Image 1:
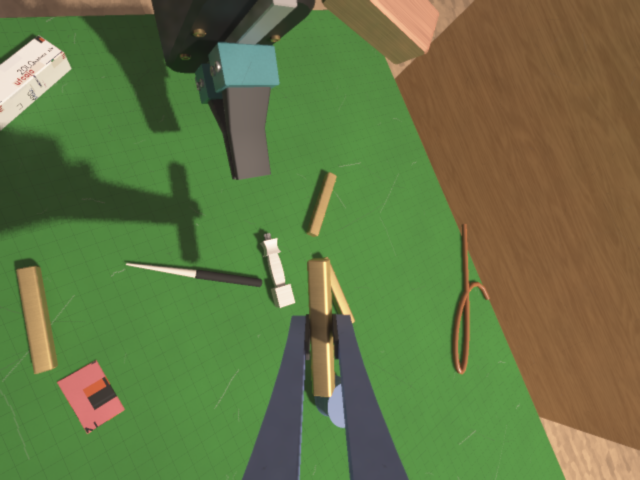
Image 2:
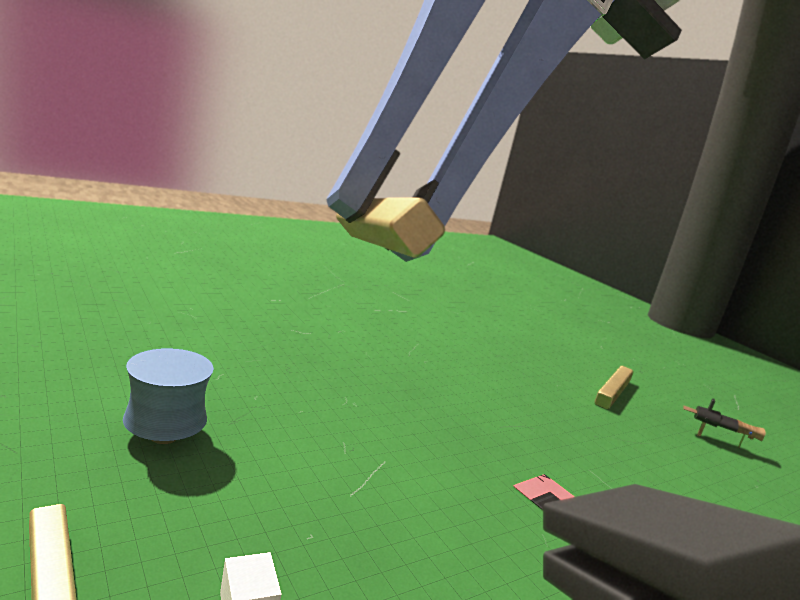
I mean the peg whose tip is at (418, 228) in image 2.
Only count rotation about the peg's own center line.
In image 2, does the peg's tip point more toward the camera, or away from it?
toward
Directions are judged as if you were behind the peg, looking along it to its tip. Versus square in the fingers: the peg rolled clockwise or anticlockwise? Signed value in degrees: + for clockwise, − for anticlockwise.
-15
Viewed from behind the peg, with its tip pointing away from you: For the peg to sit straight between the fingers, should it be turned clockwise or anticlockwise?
clockwise
